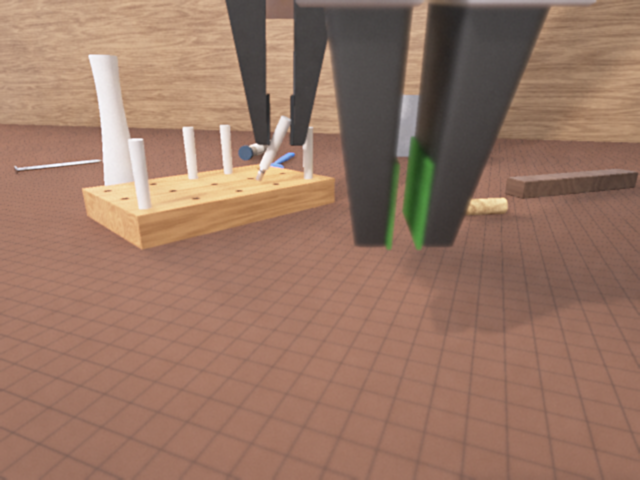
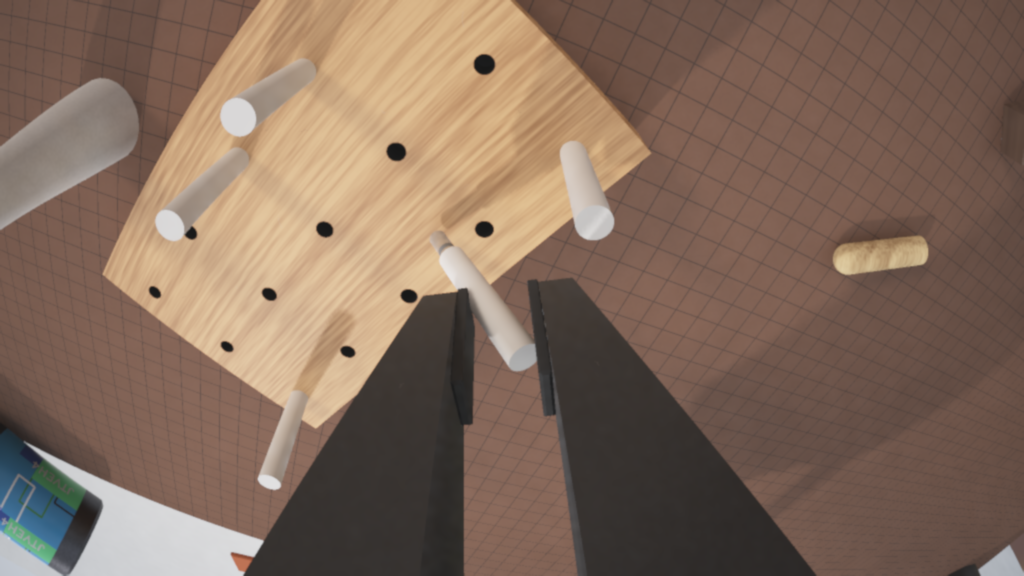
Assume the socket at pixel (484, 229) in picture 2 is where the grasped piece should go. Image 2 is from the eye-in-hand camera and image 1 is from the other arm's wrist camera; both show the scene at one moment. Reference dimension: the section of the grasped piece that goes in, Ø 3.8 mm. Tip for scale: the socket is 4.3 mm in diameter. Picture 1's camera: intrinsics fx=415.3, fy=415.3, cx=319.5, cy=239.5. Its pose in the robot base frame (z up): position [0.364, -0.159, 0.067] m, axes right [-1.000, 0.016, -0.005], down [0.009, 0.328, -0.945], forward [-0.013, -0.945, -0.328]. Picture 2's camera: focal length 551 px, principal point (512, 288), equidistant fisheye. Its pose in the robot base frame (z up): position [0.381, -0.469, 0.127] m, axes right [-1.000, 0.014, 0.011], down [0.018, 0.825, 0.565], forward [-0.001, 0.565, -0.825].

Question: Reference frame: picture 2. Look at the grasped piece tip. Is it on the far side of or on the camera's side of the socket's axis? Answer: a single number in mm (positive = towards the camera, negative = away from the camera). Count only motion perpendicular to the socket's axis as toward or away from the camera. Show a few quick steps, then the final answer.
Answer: Picture 2: tip at (437, 237), socket at (484, 229)
Picture 1: tip at (258, 179), socket at (276, 184)
Let g be the gap along the axis, d the offset away from picture 2's camera, and s the offset to the right in picture 2
s ≈ -10.3 mm
In picture 2 it looks 2.4 mm out along the axis: 0.48 g + 0.88 d + 0.08 s = 2.4
In picture 1 it looks 2.9 mm out along the axis: 0.98 g - 0.19 d - 0.05 s = 2.9
Solving: g = 2.8 mm, d = 2.1 mm
=> -2.1
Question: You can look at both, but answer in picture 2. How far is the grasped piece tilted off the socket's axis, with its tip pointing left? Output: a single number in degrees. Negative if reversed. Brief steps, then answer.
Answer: Tip at (437, 237)
30 mm back along its center line: (497, 320)
If it were straight, that would be at (420, 319)
The difference has a component of 77.3 px right
At about 5.48 px/mm, that's 77.3 / 5.48 = 14.1 mm
Its back end leans asin(14.1 / 30) = 28° that way, so its tip points left
=> 28
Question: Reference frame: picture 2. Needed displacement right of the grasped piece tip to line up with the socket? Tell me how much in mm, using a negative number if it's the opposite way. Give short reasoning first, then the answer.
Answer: Tip at (437, 237), socket at (484, 229)
Gap along the axis ≈ 2.8 mm
Pushed straight in, it lands at (438, 231)
Its miss has a component of 45.3 px left
Scale that way ≈ 4.39 px/mm
Offset = 45.3 / 4.39 = 10.3 mm
=> 10.3
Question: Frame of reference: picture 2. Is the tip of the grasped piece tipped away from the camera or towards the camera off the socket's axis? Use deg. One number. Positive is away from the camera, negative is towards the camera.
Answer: -1
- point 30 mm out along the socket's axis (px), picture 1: (274, 133)
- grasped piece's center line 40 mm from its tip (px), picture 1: (286, 119)
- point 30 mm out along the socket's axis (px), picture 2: (479, 308)
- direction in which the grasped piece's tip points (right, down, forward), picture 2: [-0.47, -0.58, 0.67]
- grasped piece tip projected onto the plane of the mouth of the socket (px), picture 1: (258, 184)
